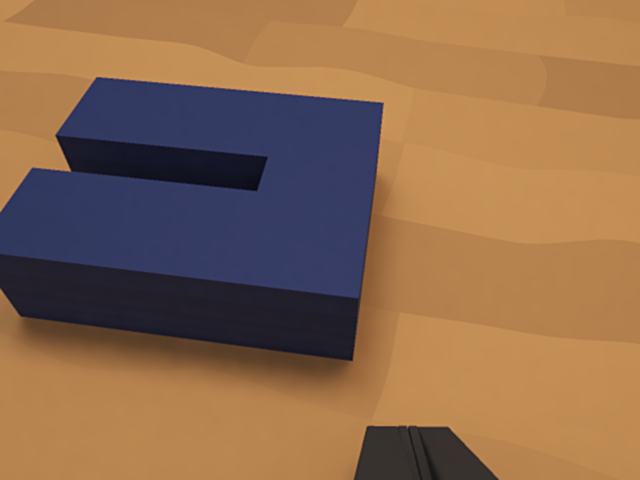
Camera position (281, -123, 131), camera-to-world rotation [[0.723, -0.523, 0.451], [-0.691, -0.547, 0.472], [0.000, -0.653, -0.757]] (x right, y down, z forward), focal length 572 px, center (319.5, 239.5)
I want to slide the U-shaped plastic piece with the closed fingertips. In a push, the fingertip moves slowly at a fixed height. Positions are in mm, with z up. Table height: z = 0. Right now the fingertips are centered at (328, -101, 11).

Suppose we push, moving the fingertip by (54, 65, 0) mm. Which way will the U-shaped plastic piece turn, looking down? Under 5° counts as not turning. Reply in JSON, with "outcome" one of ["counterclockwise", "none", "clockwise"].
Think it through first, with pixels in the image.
The push goes from (407, 433) to (361, 167).
In the image, it goes mostly up.
The center of mass is at (218, 204). Projected to the push's height, it's at (220, 212).
The push's line passes right of the center of mass.
Pushing up, right of the center of mass, turns it counterclockwise.
Answer: {"outcome": "counterclockwise"}

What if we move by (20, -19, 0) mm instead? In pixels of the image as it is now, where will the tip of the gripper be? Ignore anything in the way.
(534, 431)
